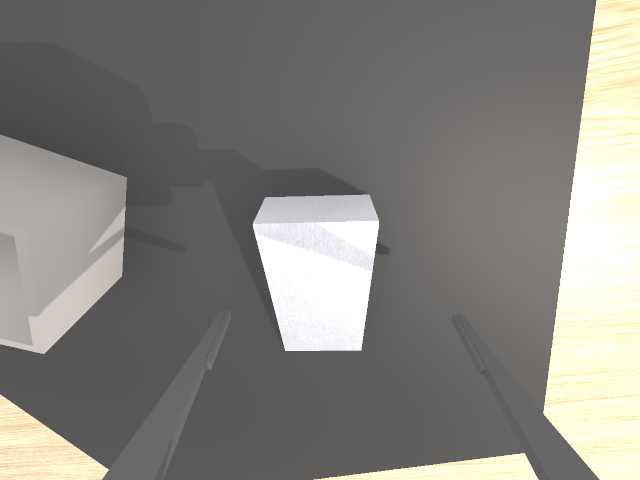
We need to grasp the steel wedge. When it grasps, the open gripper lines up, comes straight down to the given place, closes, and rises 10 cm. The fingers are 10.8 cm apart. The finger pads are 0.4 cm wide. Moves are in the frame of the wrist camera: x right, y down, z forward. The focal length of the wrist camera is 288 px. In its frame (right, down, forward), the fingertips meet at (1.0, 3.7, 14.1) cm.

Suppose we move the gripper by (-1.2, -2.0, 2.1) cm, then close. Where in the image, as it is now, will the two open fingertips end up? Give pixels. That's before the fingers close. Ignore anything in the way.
(221, 268) and (412, 271)

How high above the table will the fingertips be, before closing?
0.8 cm

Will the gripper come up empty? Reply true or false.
false

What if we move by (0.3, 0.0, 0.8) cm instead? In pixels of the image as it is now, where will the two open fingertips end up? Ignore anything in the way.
(241, 309) and (450, 312)

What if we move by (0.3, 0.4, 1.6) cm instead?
(245, 313) and (442, 316)

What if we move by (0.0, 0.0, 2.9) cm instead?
(246, 300) and (428, 303)

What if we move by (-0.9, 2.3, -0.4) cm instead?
(210, 364) and (436, 368)

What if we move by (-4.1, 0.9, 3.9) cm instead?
(185, 312) and (357, 315)

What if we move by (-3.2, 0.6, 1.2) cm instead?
(179, 318) and (381, 321)

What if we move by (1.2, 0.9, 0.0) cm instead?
(256, 331) and (476, 335)
